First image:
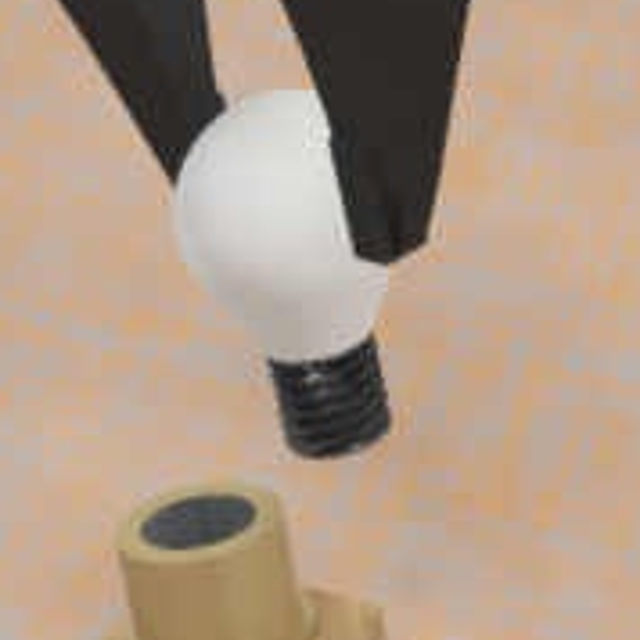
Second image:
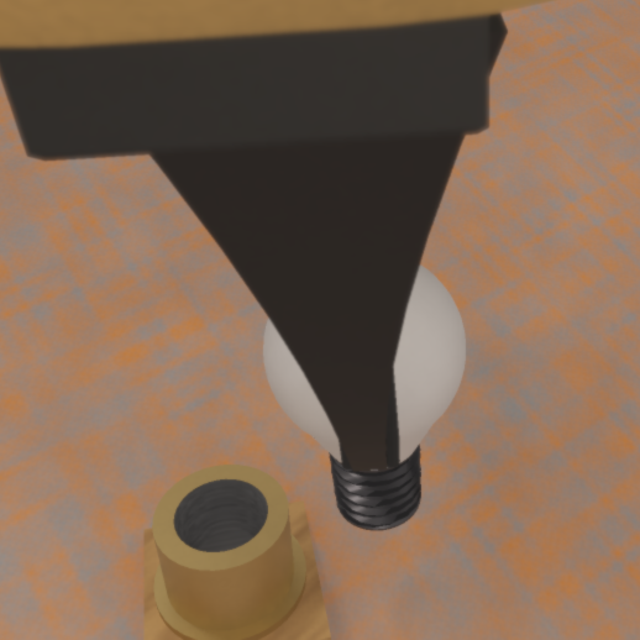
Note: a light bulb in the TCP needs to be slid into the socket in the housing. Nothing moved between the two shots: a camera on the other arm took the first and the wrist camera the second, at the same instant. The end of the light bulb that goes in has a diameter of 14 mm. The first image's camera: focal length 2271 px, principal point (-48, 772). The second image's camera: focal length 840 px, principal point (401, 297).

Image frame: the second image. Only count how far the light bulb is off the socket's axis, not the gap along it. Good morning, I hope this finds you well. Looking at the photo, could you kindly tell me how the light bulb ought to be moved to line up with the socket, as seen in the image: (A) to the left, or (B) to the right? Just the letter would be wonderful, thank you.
A

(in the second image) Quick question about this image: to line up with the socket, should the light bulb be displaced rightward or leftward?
It should be displaced leftward.

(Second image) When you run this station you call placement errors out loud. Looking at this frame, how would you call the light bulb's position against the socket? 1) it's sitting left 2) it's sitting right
2

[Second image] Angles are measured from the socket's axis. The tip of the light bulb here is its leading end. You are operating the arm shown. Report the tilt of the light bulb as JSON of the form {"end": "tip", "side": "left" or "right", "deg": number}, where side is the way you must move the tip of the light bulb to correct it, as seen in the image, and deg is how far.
{"end": "tip", "side": "left", "deg": 4}

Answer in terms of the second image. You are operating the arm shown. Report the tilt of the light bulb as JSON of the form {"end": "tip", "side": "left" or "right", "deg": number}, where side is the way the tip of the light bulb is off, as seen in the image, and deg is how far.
{"end": "tip", "side": "right", "deg": 4}
